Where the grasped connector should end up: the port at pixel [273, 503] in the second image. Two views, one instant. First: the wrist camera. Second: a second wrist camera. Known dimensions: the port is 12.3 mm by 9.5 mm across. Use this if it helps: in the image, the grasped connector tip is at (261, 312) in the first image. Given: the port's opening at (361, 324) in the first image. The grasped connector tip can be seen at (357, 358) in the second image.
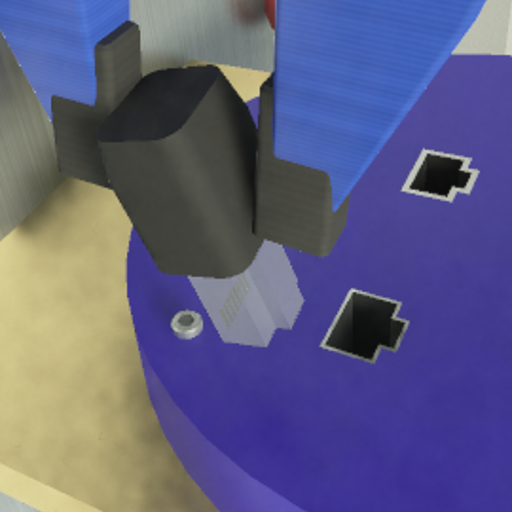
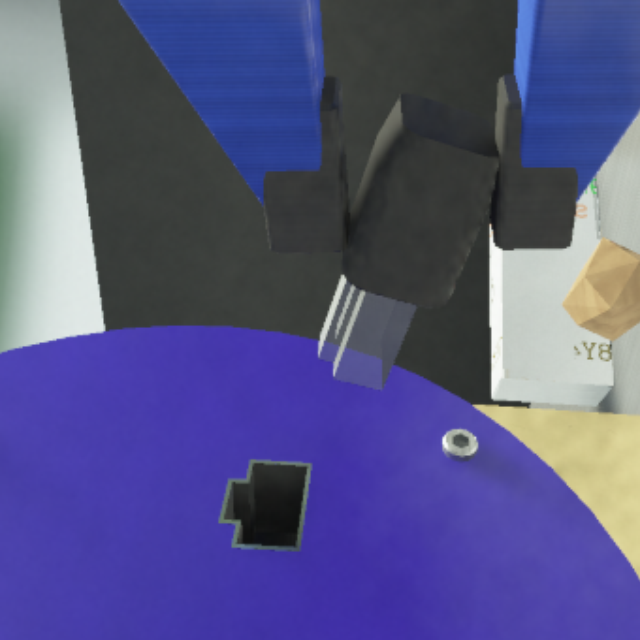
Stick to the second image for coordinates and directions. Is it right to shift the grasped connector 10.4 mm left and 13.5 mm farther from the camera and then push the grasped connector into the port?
Not yet. That move goes the wrong way. Tilt the grasped connector's tail end 15° left and 6° closer to the camera, pivoting on its leading end. Shift the grasped connector 10.4 mm left and 13.5 mm closer to the camera. Then guide it straight in.
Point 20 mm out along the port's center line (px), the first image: (364, 222)
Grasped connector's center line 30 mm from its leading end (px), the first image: (176, 139)
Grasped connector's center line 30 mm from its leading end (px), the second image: (433, 164)
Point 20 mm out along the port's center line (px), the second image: (272, 393)
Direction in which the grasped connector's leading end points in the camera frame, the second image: [-0.33, 0.84, 0.42]
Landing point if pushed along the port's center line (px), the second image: (353, 422)
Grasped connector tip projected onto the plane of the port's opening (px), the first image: (266, 373)
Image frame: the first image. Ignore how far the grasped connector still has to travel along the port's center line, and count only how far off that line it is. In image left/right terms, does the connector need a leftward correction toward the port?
No
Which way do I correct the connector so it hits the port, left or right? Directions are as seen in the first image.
right
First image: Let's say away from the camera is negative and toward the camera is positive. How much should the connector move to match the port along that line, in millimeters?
-9.6 mm
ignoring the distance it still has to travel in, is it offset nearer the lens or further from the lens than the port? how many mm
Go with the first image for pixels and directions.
nearer the lens, 9.6 mm
